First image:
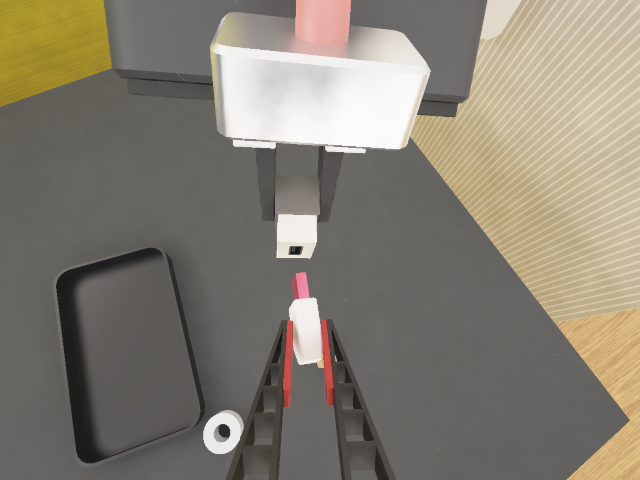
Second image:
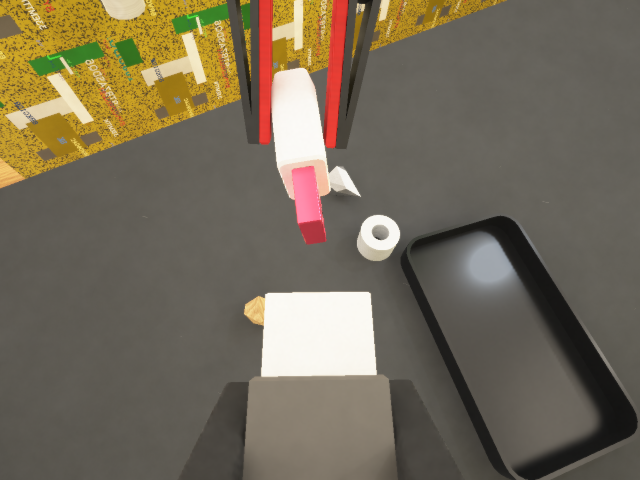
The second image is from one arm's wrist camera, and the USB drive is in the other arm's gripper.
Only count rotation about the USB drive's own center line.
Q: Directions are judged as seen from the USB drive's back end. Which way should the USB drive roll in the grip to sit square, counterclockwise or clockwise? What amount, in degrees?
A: counterclockwise, 11.5°

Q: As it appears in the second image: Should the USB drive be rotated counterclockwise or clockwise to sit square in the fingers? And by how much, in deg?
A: clockwise, 11.5°

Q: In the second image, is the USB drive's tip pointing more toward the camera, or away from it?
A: toward

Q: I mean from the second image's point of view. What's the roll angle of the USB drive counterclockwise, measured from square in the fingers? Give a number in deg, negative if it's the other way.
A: 11.5
